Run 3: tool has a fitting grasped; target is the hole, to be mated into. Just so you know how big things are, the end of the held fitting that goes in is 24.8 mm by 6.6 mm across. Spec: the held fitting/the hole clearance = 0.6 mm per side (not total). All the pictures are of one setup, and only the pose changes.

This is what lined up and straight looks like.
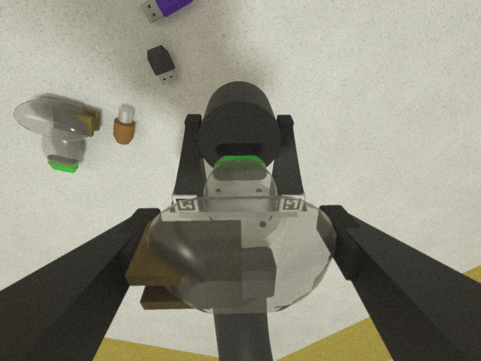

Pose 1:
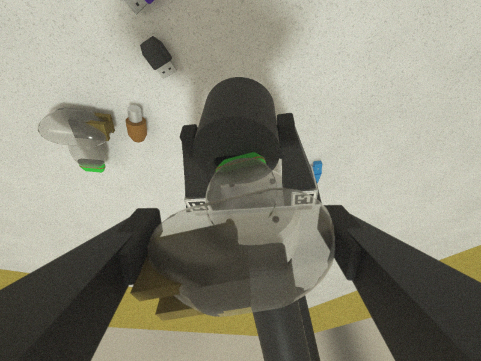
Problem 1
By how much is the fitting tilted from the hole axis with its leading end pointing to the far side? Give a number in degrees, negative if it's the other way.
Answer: 11
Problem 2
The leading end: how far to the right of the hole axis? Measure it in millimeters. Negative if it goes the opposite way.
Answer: 1.0
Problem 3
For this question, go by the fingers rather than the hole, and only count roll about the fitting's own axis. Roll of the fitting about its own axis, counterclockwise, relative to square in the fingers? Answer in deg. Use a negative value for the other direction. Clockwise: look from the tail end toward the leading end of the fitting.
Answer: 16
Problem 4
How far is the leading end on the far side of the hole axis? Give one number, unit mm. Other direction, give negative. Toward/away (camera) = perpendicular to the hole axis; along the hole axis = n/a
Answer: -2.7
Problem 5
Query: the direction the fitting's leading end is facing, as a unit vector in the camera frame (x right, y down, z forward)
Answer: [-0.02, -0.58, 0.81]

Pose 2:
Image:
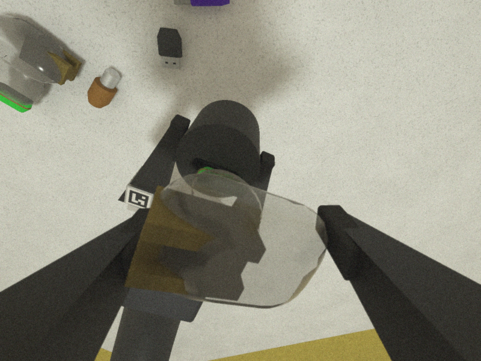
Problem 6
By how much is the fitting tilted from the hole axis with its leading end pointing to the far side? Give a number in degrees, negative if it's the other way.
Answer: 15
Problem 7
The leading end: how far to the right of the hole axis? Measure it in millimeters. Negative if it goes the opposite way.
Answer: 2.9
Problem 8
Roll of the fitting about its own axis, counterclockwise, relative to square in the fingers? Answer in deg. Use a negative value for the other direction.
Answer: -25
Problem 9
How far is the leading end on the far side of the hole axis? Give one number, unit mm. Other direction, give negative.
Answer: 0.2
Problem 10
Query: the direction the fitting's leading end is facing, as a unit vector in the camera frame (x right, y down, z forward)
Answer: [-0.21, -0.39, 0.90]

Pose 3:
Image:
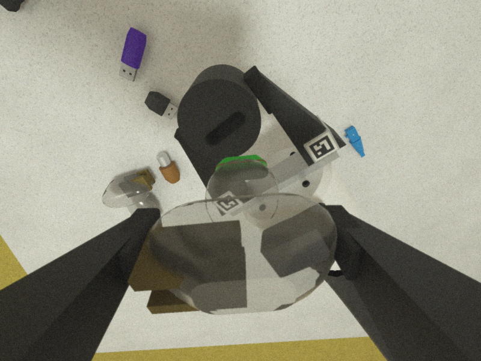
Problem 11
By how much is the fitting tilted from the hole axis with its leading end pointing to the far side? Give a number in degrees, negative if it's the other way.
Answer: 0
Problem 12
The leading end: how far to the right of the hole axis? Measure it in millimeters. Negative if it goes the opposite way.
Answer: 8.8
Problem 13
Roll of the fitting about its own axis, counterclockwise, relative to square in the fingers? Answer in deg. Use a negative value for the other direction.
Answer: 6
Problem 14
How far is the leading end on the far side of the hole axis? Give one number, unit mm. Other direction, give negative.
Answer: 9.4
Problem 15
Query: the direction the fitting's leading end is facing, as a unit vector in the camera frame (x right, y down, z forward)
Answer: [-0.02, -0.58, 0.81]
